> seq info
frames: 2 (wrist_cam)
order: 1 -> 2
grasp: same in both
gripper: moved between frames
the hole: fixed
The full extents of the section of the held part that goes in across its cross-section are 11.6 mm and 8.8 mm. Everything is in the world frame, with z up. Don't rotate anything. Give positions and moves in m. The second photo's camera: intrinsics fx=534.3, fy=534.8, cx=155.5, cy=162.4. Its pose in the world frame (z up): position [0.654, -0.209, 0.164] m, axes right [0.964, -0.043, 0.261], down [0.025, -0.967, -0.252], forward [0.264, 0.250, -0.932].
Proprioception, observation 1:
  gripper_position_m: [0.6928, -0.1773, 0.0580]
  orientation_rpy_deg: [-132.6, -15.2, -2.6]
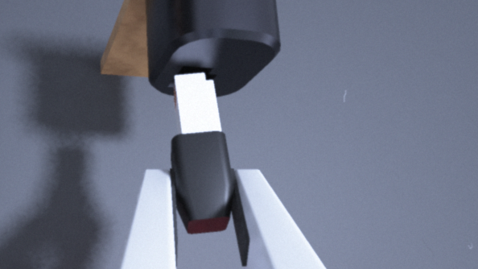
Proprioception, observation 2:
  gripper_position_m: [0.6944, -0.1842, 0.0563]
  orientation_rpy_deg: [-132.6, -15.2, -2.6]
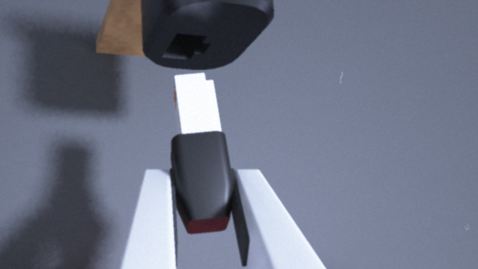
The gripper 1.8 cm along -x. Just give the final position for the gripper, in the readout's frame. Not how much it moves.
[0.6764, -0.1842, 0.0563]
